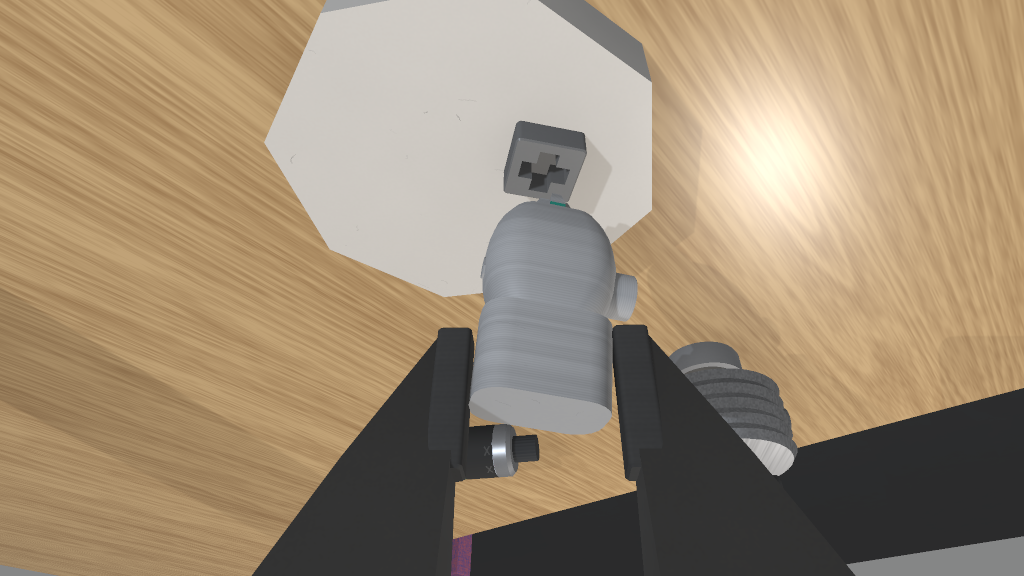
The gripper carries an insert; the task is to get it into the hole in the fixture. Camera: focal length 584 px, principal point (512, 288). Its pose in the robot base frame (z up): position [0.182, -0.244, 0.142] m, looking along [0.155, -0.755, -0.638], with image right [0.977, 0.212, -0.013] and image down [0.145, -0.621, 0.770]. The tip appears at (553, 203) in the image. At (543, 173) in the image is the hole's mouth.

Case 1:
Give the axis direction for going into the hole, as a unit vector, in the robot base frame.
[0.00, 0.00, -1.00]

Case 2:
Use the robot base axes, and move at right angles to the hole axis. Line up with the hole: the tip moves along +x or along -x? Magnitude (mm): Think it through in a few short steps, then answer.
Move right ≈ -2.0 mm, along [0.96, 0.29, 0.00]
Move to the far side ≈ -0.9 mm, along [0.29, -0.96, 0.00]
x: -2.0 × 0.96 + -0.9 × 0.29 = -2.2 mm
Answer: 2.2 mm -x

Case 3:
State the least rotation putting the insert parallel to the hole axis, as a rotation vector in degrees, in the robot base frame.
[-5, 3, 0]

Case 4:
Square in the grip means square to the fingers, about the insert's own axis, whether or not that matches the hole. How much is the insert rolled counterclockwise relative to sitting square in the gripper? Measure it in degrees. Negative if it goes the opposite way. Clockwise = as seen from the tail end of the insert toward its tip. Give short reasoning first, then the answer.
Across its tip, its midline runs from (539, 200) to (566, 206)
Square in the fingers, that would run from (539, 203) to (566, 203)
So it's rolled about 14° clockwise
Answer: -14

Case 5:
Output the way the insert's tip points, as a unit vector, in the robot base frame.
[0.06, 0.08, -0.99]

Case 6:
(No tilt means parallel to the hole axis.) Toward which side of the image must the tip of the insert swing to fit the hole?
Left

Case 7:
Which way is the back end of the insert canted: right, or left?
It's canted left.

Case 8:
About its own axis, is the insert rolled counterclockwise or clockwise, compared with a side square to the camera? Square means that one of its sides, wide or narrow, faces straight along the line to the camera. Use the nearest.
clockwise

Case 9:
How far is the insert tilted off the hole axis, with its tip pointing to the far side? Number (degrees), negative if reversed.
-4

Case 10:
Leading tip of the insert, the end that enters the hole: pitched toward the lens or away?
Toward the lens

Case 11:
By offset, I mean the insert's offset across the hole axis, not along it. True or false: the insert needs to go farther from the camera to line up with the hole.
False

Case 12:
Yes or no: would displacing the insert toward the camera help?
Yes

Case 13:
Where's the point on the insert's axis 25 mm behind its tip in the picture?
(547, 286)

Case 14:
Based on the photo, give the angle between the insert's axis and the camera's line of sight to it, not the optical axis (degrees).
46

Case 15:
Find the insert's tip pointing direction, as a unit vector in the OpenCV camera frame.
[0.09, -0.81, 0.58]

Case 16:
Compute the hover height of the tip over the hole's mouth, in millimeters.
10.5

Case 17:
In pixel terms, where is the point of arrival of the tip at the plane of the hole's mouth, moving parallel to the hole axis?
(551, 175)
